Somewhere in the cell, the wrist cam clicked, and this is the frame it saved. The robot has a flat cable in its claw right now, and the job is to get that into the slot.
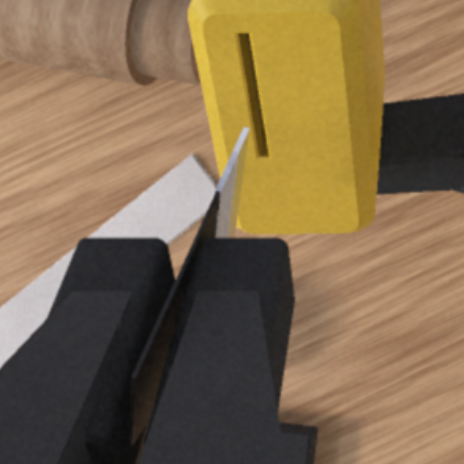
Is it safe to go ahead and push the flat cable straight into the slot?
Not yet. Swing the flat cable's tail end 6.9° right, pivoting on its tip. Twist it 13.7° counterclockwise, as seen from its tail end. Shift the flat cable 0.8 mm left and 2.2 mm to the near side. Then guide it straight in.
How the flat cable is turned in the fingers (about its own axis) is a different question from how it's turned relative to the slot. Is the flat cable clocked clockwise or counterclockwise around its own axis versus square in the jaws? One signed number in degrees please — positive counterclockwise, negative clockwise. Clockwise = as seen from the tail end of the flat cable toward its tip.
-12.3
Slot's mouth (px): (253, 99)
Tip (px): (238, 188)
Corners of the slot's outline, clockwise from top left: (237, 34), (248, 34), (268, 158), (258, 158)
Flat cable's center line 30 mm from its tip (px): (139, 420)
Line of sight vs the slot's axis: 38.8°
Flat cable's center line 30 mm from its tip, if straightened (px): (181, 424)
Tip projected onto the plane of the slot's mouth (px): (256, 114)
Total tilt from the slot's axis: 7.2°
